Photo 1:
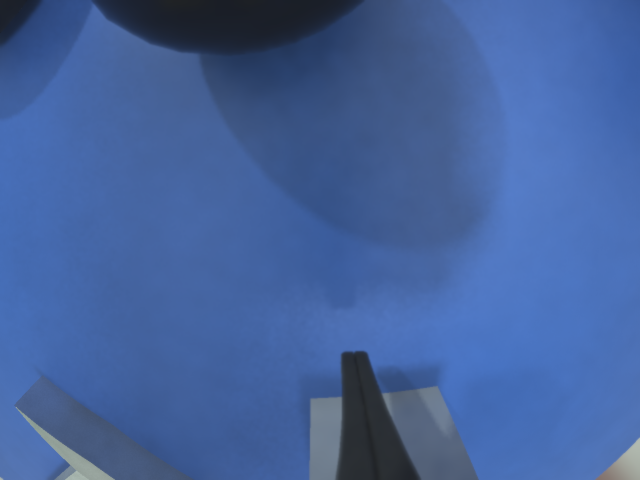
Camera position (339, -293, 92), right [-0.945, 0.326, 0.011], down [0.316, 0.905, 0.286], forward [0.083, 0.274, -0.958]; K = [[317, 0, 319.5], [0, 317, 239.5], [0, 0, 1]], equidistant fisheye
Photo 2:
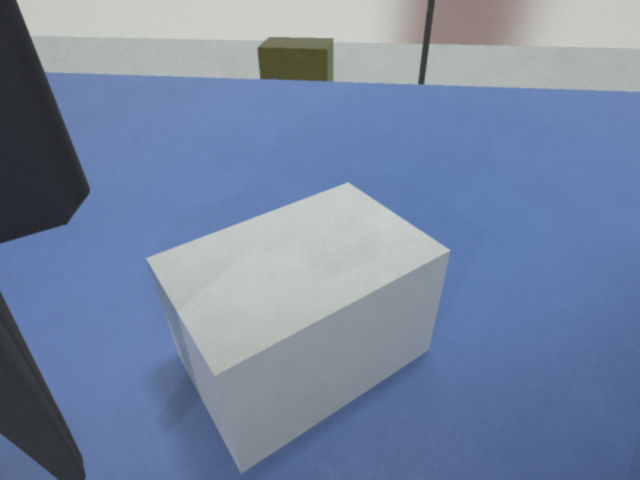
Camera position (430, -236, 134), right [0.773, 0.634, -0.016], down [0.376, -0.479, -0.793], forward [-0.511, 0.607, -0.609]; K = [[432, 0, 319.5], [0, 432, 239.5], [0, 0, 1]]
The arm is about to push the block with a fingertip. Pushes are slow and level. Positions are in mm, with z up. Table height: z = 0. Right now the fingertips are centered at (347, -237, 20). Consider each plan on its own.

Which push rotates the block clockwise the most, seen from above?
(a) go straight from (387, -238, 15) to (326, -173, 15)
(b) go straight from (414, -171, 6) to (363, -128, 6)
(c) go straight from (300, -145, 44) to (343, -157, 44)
(a)
